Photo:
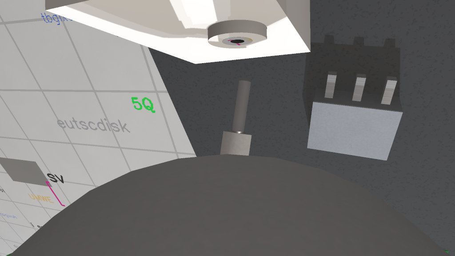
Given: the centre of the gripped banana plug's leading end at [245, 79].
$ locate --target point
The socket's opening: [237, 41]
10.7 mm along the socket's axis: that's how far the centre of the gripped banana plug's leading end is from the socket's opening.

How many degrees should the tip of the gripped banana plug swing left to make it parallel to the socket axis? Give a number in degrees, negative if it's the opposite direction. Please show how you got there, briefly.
Tip at [245, 79]
20 mm back along its center line: [236, 138]
If it were straight, that would be at [246, 139]
The difference has a component of 9.5 px left
At about 2.98 px/mm, that's 9.5 / 2.98 = 3.2 mm
Its back end leans asin(3.2 / 20) = 9° that way, so its tip points right
Answer: 9

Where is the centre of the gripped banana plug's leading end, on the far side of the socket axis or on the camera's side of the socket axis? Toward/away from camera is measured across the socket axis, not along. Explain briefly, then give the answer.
Tip at [245, 79], socket at [237, 41]
Gap along the axis ≈ 10.7 mm
Pushed straight in, it lands at [244, 47]
Its miss has a component of 6.9 px away from the camera
Scale that way ≈ 0.8 px/mm
Offset = 6.9 / 0.8 = 8.6 mm
Answer: far side

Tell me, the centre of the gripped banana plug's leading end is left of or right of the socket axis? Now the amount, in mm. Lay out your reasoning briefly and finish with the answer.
Tip at [245, 79], socket at [237, 41]
Gap along the axis ≈ 10.7 mm
Pushed straight in, it lands at [244, 47]
Its miss has a component of 7.2 px right
Scale that way ≈ 3.12 px/mm
Offset = 7.2 / 3.12 = 2.3 mm
Answer: right, 2.3 mm
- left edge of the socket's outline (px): [230, 41]
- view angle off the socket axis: 75°
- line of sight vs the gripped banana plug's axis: 81°
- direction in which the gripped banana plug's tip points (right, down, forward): [0.14, -0.99, -0.01]
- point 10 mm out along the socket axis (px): [237, 73]
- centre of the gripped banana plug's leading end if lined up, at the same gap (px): [237, 76]
